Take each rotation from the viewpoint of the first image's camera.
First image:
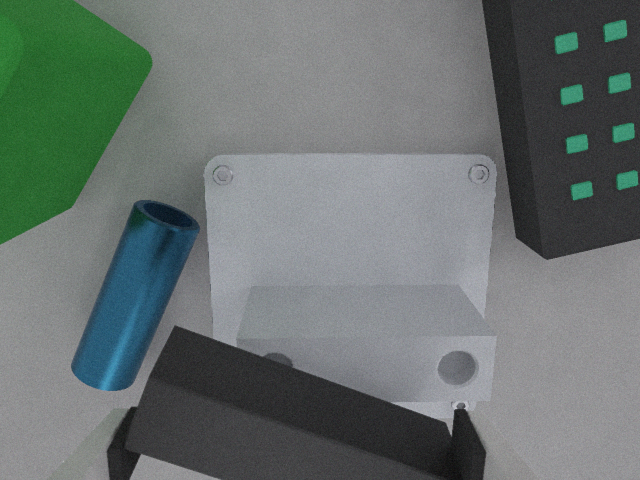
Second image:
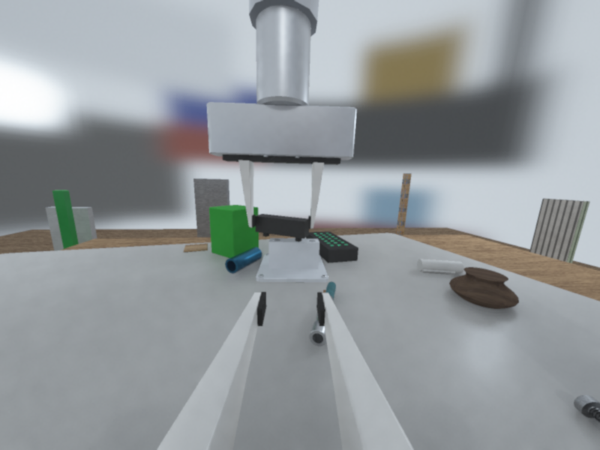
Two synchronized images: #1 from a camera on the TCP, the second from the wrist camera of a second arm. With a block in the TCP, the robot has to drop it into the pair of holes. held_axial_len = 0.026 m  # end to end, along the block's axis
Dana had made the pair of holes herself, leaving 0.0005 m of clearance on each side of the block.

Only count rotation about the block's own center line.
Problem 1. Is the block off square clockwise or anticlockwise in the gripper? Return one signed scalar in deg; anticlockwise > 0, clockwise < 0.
-22
